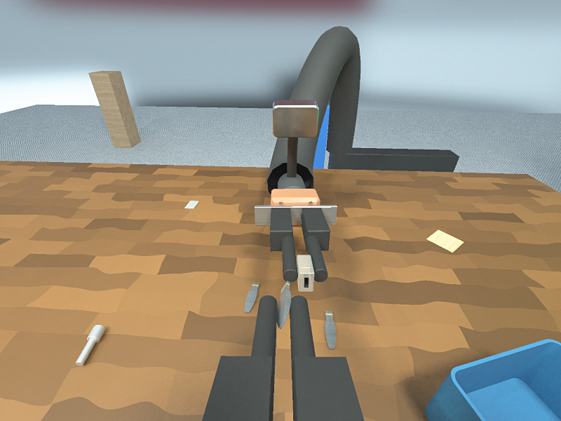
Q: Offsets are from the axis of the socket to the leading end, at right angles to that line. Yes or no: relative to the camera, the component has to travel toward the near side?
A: No
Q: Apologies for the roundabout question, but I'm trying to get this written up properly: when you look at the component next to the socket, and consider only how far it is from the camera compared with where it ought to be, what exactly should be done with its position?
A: Move it farther from the camera
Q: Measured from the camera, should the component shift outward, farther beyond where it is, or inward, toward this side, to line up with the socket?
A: Outward
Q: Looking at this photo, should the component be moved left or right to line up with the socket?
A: It should be moved right.
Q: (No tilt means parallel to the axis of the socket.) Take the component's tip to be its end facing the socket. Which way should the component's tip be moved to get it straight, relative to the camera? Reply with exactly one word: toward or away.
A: toward
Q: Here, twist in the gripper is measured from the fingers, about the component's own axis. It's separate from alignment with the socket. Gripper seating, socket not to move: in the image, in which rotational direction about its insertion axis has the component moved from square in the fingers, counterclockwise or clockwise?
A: Clockwise
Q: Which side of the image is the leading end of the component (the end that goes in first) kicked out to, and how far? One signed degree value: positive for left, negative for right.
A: -4°
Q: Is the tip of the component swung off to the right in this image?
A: Yes.
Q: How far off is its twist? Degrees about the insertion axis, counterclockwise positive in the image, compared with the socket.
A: -31
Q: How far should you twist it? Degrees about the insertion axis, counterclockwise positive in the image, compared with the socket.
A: +31
